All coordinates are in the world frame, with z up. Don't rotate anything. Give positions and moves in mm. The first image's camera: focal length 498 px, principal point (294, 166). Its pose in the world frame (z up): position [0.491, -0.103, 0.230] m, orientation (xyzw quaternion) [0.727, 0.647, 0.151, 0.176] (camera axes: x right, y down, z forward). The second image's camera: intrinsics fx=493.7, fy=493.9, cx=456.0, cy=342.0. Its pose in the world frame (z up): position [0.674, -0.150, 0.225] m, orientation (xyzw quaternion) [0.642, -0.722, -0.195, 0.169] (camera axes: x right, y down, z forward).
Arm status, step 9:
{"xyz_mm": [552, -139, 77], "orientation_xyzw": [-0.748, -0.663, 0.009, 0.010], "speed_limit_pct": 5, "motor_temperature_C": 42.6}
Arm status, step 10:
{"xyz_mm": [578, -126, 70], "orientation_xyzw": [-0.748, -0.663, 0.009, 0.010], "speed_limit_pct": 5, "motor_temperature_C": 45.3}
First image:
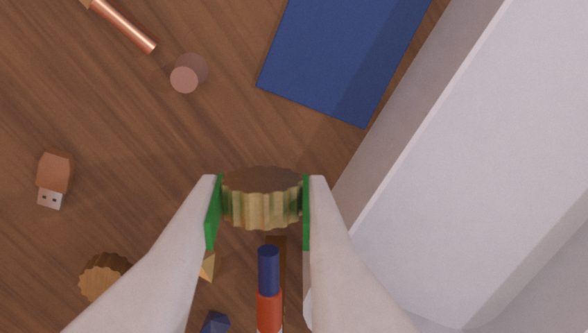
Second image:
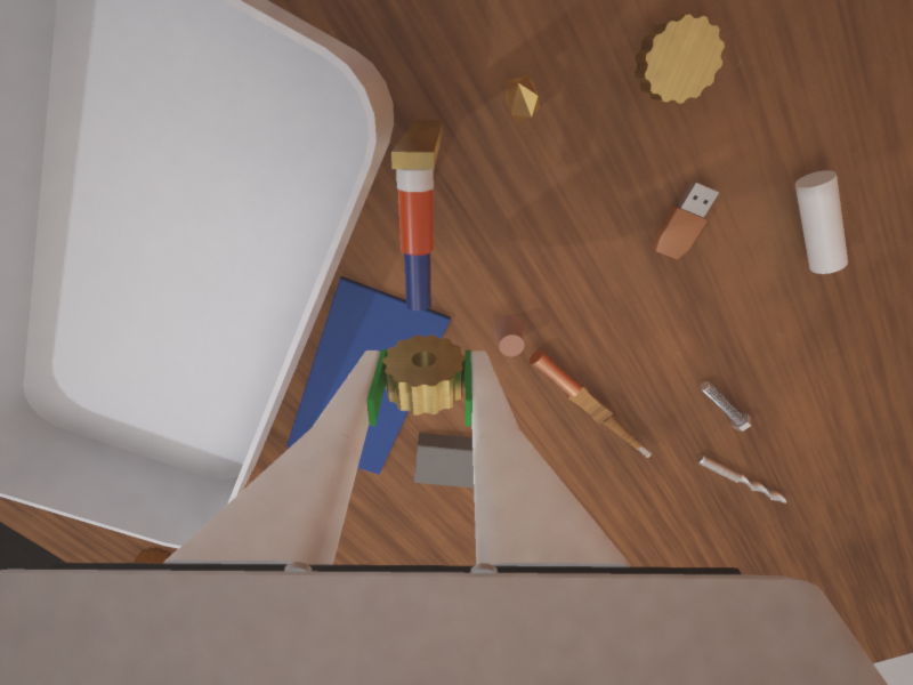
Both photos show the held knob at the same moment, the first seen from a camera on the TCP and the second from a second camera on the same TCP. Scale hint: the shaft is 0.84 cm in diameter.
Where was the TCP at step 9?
[552, -139, 77]

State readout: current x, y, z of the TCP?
[578, -126, 70]

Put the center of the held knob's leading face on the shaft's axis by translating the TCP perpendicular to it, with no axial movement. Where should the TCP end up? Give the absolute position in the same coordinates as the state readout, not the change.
[578, -124, 66]
